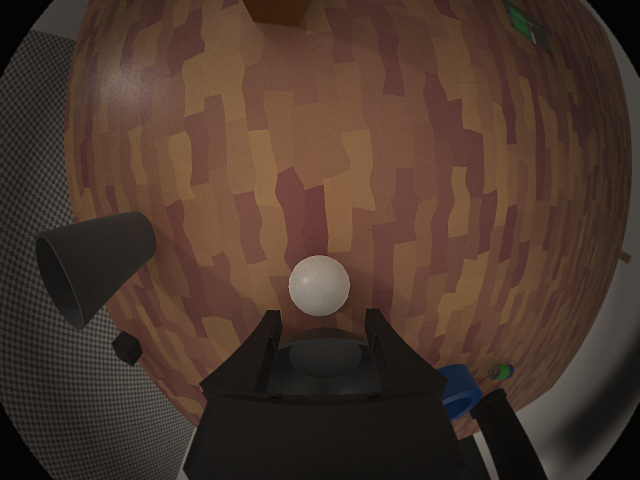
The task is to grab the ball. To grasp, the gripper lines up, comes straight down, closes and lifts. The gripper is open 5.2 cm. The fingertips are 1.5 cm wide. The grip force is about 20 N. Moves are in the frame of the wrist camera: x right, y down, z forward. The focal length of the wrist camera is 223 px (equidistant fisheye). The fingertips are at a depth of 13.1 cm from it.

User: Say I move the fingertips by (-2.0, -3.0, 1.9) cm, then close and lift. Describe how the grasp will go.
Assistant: A finger hits the ball on the way in.

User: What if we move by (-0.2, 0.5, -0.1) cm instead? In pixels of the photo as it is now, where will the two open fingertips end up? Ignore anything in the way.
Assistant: (278, 326) and (362, 325)

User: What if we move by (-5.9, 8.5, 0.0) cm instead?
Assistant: (216, 405) and (278, 414)
